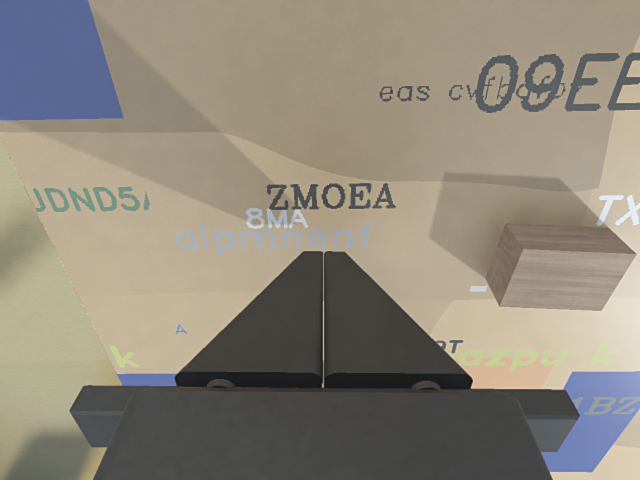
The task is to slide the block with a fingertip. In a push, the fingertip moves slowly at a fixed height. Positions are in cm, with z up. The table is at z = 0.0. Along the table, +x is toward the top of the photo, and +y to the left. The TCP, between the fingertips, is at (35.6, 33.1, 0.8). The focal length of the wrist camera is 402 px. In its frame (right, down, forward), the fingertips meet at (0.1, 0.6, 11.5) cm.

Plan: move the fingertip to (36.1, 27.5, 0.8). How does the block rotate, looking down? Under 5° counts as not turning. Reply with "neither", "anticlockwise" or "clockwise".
clockwise

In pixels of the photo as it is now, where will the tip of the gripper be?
(526, 249)

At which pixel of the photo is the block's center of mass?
(553, 267)

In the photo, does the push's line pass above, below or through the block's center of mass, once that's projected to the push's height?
Above it
